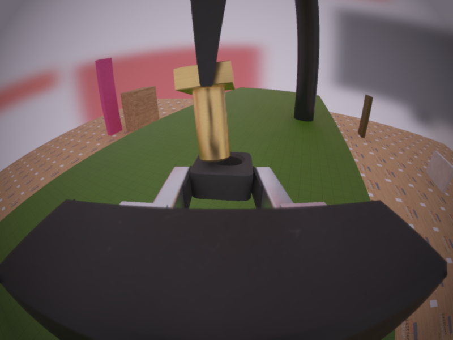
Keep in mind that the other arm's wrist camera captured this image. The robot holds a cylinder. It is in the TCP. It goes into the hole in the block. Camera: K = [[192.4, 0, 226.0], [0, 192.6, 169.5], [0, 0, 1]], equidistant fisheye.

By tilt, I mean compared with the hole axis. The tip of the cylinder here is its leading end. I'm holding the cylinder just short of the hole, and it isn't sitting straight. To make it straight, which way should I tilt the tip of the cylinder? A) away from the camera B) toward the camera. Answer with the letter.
A
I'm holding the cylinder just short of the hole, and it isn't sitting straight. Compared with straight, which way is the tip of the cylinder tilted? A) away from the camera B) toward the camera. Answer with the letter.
B
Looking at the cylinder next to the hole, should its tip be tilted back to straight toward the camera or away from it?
Its tip should be tilted back away from the camera.
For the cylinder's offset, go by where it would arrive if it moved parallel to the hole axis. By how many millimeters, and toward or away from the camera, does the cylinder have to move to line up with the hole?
10.7 mm away from the camera.
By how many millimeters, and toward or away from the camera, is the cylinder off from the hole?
10.7 mm toward the camera.
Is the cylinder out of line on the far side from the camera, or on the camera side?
On the camera side, 10.7 mm.
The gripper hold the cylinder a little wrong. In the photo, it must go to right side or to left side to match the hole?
Right side
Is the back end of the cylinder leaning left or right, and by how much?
Left, 5.8°
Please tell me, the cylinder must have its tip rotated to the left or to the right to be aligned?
To the left.
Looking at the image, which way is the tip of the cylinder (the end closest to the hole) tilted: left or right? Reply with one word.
right
